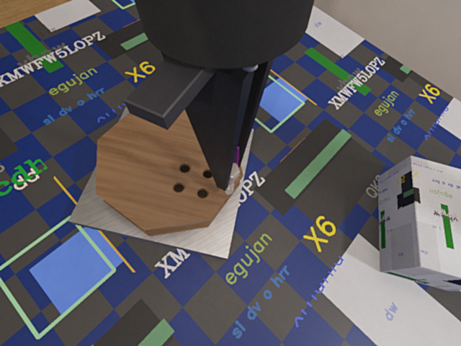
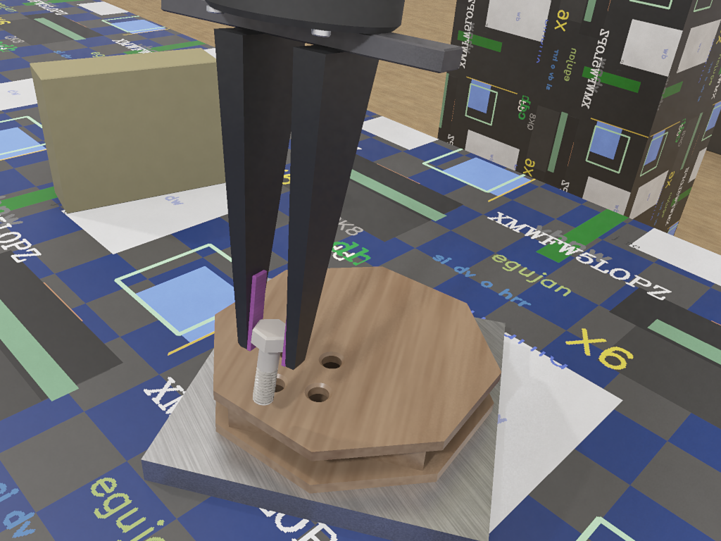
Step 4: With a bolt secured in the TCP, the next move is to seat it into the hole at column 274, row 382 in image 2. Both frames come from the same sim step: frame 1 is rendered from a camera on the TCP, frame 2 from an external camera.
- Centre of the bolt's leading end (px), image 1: x=228, y=190
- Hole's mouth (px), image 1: x=202, y=192
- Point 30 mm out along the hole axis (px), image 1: x=203, y=177
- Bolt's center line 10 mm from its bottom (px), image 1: x=229, y=184
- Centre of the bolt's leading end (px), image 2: x=262, y=398
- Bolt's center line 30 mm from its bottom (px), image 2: x=272, y=333
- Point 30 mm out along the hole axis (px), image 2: x=274, y=324
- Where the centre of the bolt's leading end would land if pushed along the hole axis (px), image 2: x=263, y=420
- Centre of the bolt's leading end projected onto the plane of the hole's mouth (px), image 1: x=227, y=195
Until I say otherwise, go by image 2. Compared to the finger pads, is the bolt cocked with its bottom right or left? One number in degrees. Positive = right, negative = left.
-3
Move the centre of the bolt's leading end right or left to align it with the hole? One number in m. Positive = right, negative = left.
+0.004
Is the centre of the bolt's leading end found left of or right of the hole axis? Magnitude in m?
Left, 0.004 m
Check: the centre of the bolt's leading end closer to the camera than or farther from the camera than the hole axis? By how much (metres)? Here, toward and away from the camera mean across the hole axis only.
Closer, 0.021 m
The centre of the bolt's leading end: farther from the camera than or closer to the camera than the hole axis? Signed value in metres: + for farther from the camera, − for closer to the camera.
-0.021
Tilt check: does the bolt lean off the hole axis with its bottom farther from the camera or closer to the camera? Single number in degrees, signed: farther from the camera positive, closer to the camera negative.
-4
